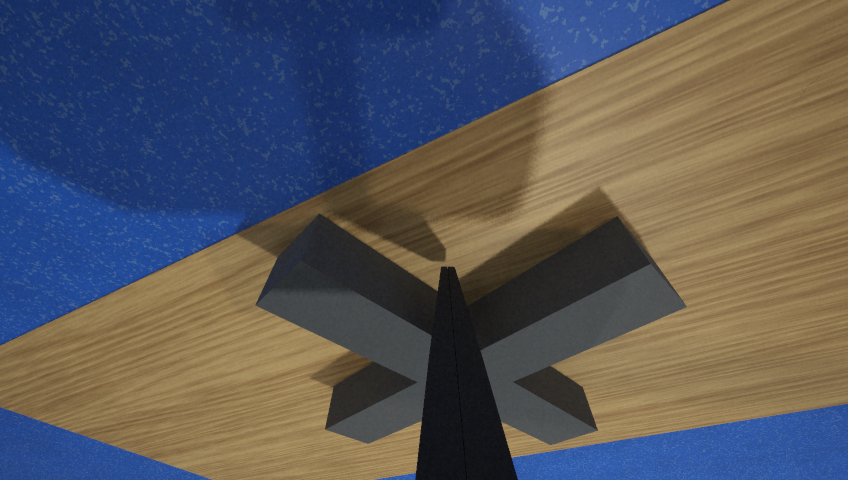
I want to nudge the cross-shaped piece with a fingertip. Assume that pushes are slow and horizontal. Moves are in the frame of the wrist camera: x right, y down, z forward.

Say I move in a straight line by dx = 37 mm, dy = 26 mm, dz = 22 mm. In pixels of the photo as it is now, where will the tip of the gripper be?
[528, 326]

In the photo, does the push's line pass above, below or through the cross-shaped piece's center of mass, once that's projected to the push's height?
Above it

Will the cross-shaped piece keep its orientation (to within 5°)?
No.
